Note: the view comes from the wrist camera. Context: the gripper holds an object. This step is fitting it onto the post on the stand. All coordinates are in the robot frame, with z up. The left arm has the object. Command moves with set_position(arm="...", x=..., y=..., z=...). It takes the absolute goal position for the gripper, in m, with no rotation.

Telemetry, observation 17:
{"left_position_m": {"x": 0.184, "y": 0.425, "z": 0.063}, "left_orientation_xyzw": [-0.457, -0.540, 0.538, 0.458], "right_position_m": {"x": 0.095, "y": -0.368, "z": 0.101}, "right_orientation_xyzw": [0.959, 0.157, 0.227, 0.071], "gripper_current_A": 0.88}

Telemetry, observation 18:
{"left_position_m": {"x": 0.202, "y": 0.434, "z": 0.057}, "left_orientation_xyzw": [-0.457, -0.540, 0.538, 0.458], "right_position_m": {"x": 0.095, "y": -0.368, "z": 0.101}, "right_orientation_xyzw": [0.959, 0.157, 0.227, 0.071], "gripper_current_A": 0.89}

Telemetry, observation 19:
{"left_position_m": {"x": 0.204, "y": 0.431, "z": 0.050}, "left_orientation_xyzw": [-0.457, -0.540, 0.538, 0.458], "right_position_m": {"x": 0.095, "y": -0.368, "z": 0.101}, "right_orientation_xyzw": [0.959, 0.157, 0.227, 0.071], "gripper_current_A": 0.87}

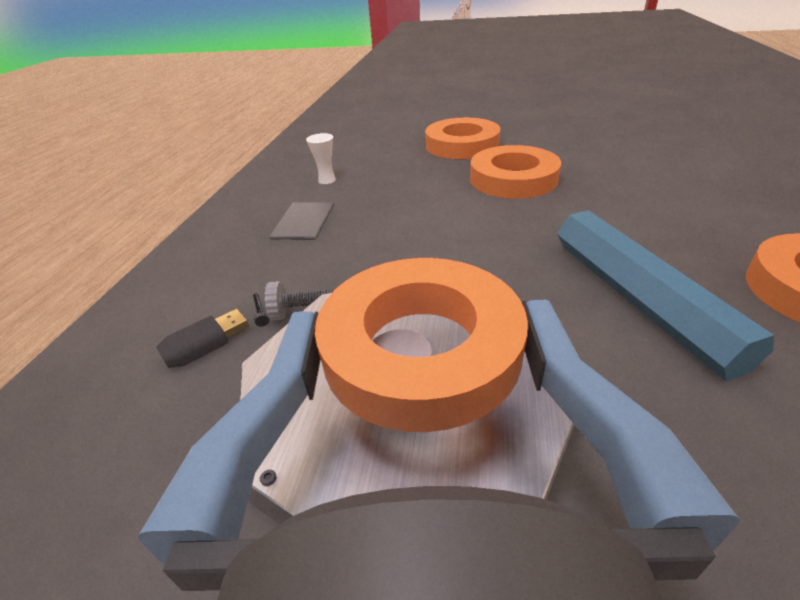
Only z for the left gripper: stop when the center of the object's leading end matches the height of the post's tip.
set_position(arm="left", x=0.204, y=0.431, z=0.047)
